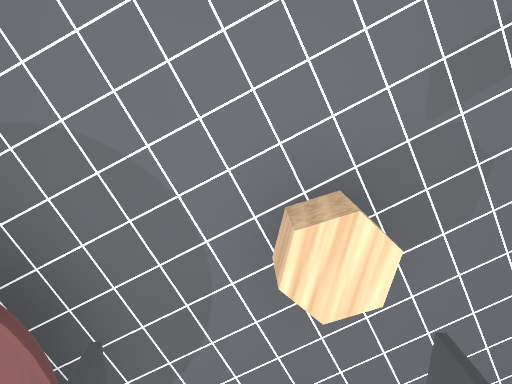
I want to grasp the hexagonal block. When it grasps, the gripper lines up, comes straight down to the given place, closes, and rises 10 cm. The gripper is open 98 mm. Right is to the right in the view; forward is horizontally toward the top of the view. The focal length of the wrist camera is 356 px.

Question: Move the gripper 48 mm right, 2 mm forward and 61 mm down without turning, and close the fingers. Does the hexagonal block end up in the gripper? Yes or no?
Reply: Yes

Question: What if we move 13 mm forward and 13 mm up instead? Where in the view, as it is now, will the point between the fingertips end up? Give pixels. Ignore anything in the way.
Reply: (276, 363)

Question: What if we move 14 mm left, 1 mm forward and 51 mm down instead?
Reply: (228, 277)

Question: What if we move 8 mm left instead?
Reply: (244, 367)

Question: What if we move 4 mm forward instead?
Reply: (272, 356)
